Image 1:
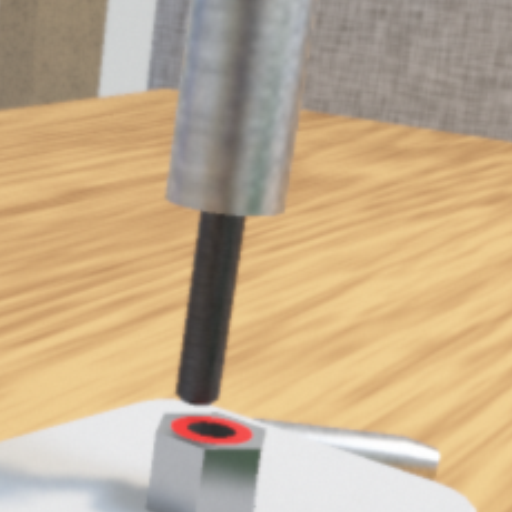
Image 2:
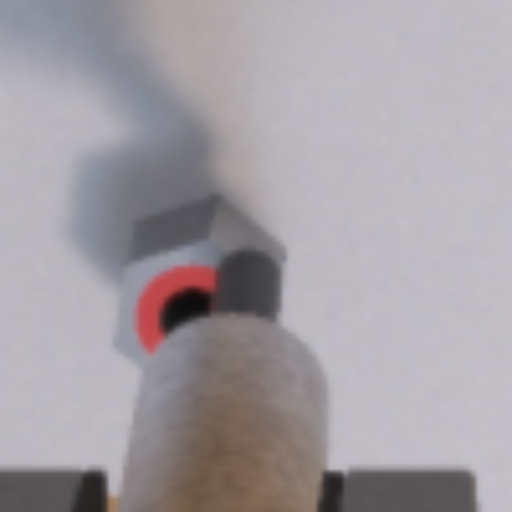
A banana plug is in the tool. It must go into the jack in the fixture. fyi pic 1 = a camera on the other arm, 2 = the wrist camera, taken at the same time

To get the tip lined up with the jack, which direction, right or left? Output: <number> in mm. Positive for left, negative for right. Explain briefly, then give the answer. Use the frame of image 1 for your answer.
Tip at (196, 401), jack at (211, 430)
Gap along the axis ≈ 1.0 mm
Pushed straight in, it lands at (194, 412)
Its miss has a component of 19.0 px left
Scale that way ≈ 11.34 px/mm
Offset = 19.0 / 11.34 = 1.7 mm
Answer: -1.7

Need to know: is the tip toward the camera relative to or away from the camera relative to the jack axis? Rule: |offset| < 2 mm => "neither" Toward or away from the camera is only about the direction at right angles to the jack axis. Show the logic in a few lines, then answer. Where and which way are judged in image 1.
Image 1: tip at (196, 401), jack at (211, 430)
Image 2: tip at (249, 276), jack at (195, 321)
Let g be the gap along the axis, d the offset away from image 1's camera, and s the offset to the right in image 1
s ≈ -1.7 mm
In image 1 it looks 2.4 mm out along the axis: 0.95 g + 0.32 d = 2.4
In image 2 it looks 2.5 mm across the axis (right is positive): 0.8 d + 0.6 s = 2.5
Solving: g = 1.0 mm, d = 4.4 mm
Answer: Away

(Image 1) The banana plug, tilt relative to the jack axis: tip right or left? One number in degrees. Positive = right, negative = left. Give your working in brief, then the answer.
Tip at (196, 401)
30 mm back along its center line: (244, 62)
If it were straight, that would be at (241, 63)
The difference has a component of 3.6 px right
At about 12.05 px/mm, that's 3.6 / 12.05 = 0.3 mm
Its tail end leans asin(0.3 / 30) = 1° that way, so its tip points left
Answer: -1

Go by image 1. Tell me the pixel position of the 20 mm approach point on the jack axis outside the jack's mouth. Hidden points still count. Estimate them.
(242, 205)

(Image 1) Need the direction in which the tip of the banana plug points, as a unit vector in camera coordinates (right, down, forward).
[-0.09, 0.94, 0.33]

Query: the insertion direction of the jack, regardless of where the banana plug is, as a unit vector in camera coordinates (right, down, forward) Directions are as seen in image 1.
[-0.07, 0.94, 0.35]

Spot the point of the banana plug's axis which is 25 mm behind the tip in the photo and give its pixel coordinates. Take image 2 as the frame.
(228, 458)

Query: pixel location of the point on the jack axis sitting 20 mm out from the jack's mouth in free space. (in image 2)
(164, 465)

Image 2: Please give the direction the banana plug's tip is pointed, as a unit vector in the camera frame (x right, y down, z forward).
[-0.04, -0.48, 0.87]

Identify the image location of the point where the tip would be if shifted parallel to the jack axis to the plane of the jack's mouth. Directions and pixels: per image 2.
(250, 270)
